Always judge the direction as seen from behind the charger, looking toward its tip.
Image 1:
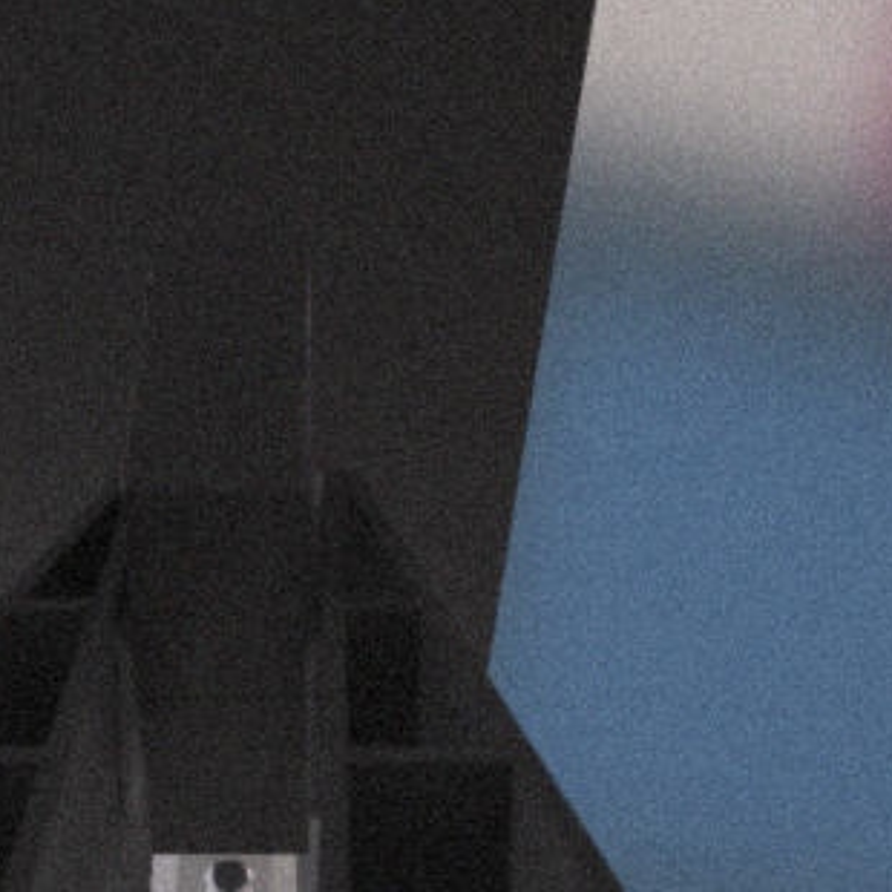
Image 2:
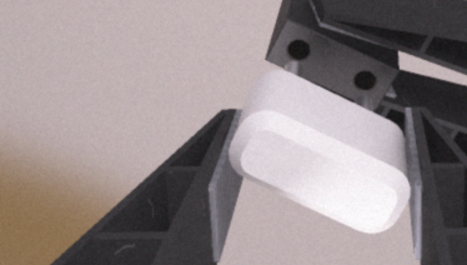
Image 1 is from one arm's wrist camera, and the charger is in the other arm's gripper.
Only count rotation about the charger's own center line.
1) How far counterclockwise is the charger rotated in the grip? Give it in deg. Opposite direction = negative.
-28
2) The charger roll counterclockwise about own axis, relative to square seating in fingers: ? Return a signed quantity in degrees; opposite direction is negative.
-28
